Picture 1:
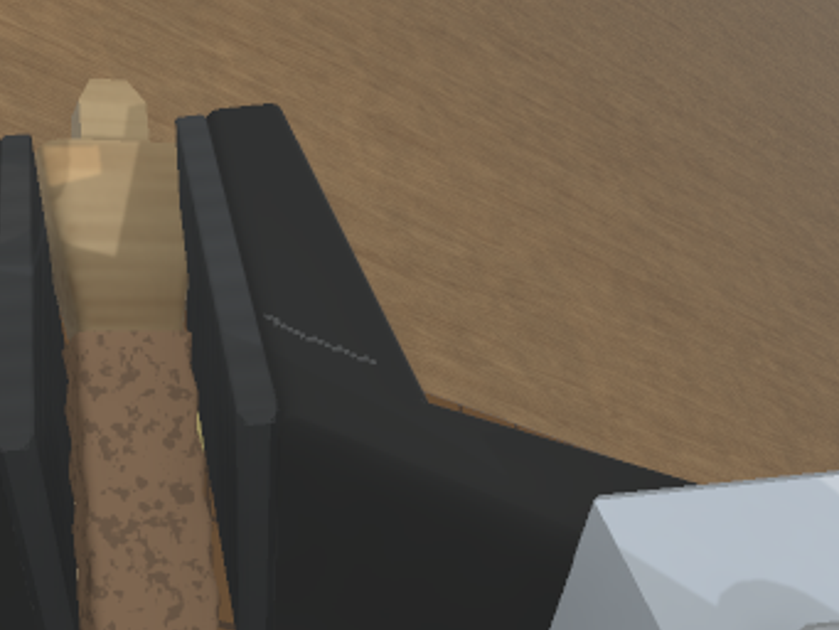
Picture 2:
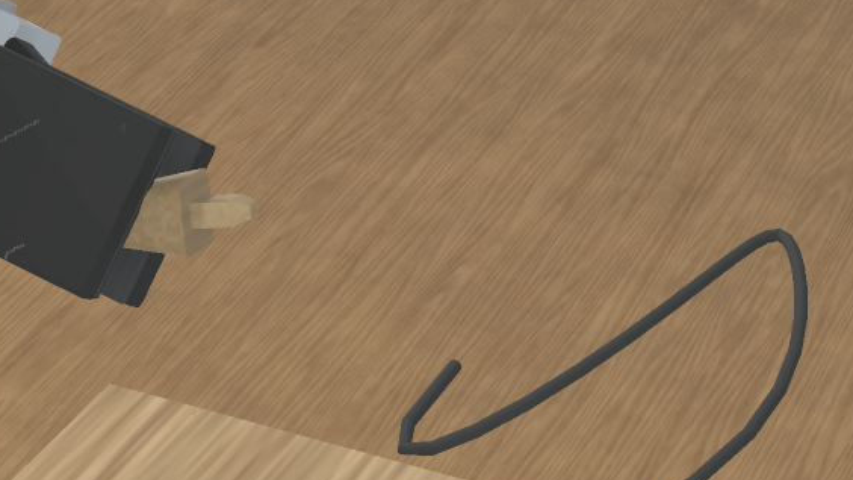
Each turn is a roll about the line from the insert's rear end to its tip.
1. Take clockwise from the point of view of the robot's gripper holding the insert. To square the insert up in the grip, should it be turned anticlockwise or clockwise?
Anticlockwise

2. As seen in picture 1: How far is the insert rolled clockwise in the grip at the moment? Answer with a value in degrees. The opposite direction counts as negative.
+16
